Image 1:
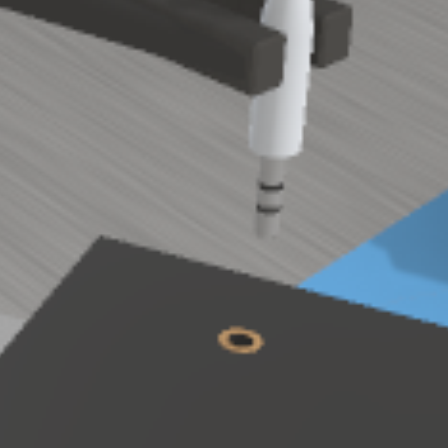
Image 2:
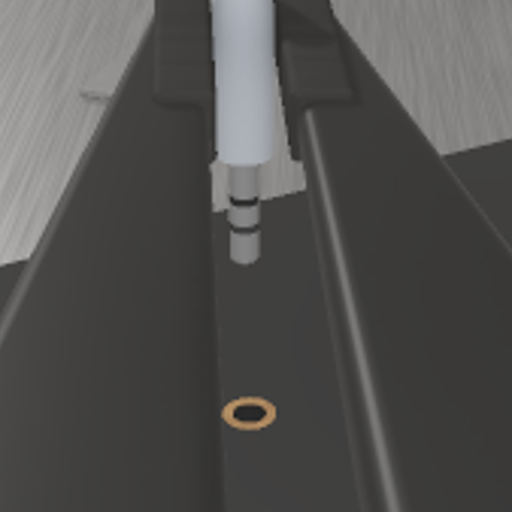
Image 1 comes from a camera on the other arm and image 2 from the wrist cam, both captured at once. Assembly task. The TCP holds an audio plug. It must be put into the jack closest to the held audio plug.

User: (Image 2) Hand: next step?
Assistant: Tilt the audio plug's back end 2° farther from the camera, pivoting on its tip. Shift the audio plug 0.0018 m closer to the camera. Then guide it straight in.
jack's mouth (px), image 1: (240, 340)
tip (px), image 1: (265, 233)
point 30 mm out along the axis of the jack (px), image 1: (266, 162)
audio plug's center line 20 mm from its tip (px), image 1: (278, 106)
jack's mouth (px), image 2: (249, 413)
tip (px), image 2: (244, 259)
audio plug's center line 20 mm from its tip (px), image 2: (243, 103)
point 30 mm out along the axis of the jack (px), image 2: (241, 181)
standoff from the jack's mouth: 0.0192 m
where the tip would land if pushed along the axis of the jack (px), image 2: (249, 404)
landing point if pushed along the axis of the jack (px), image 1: (249, 346)
